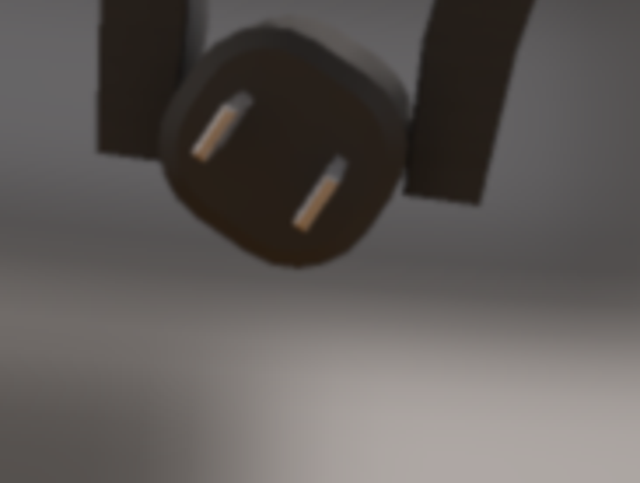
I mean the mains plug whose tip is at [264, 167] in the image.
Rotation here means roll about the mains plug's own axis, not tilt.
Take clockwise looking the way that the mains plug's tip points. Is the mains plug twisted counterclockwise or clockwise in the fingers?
counterclockwise
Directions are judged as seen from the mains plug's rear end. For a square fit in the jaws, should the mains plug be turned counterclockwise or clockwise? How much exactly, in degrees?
clockwise, 27°
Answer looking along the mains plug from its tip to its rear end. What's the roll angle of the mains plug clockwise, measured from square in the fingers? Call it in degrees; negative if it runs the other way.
27
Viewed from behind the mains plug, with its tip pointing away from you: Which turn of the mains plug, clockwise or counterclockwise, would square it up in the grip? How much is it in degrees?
clockwise, 27°
